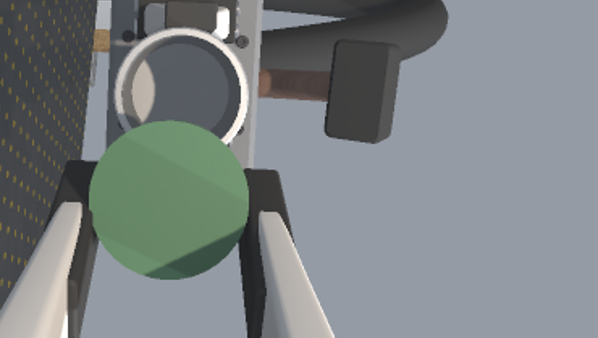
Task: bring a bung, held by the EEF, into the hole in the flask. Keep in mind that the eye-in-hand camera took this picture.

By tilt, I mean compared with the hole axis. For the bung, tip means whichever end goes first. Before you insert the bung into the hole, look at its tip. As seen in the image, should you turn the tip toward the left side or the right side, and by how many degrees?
The left side, 2 degrees
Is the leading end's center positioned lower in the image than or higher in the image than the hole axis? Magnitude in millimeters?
lower, 15.7 mm
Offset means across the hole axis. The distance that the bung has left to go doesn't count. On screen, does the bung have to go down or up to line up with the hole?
Up
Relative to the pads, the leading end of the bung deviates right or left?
right
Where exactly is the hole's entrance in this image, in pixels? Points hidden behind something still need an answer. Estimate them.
(181, 95)
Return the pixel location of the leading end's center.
(176, 172)
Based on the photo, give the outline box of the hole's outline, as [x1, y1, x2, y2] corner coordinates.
[121, 35, 240, 154]
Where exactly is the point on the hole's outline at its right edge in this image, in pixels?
(241, 95)
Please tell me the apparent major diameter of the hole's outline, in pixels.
120 px
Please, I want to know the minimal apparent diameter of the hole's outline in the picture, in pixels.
119 px
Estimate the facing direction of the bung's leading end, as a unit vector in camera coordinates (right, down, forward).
[0.04, -0.07, 1.00]
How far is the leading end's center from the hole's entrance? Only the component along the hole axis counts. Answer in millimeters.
Hard to tell from nearly end-on: probably 0 to 8 mm. A side view would settle it.
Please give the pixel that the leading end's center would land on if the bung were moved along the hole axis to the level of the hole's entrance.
(176, 172)
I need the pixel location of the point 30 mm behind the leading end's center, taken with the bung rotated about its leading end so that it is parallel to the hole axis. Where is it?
(176, 195)
